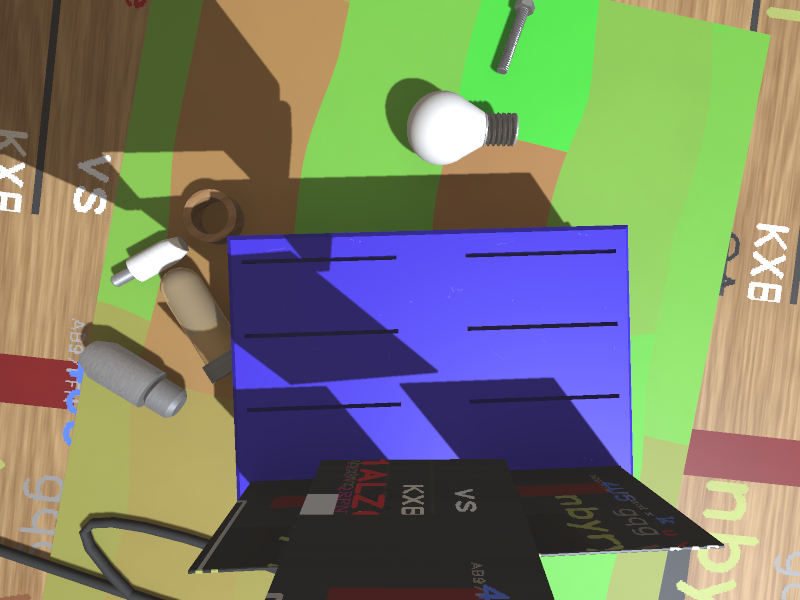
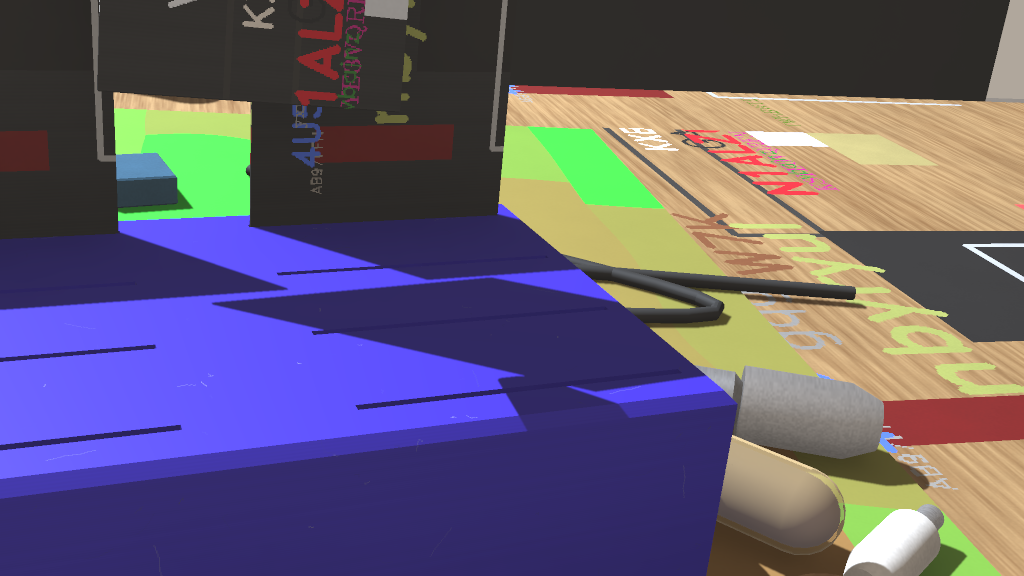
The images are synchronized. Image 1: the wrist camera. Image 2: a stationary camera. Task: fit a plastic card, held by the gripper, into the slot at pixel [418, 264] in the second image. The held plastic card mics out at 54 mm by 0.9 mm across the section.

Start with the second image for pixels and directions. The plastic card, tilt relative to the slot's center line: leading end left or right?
Left
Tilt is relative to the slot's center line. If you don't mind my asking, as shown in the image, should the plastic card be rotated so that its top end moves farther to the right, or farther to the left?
Its top end should move 1.8° farther to the left.
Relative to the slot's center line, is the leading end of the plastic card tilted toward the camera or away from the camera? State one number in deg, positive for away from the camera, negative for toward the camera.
-10.1
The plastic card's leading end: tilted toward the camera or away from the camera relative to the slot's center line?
Toward
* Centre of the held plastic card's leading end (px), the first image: (412, 460)
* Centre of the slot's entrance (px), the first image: (324, 407)
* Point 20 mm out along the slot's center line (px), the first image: (315, 423)
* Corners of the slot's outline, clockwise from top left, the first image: (249, 408), (398, 402), (398, 406), (249, 412)
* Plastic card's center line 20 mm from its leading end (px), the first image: (411, 502)
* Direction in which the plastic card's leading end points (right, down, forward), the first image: [0.04, -0.18, 0.98]
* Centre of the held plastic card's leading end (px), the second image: (256, 102)
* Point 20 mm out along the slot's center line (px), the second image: (425, 164)
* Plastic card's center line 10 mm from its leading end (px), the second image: (259, 45)
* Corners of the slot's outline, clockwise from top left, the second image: (281, 272), (541, 255), (545, 258), (282, 275)
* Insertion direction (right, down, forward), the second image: [-0.09, 0.92, 0.37]
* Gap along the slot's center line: 29.7 mm
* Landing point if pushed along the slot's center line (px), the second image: (254, 256)
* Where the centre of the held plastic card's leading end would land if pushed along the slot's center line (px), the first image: (407, 429)
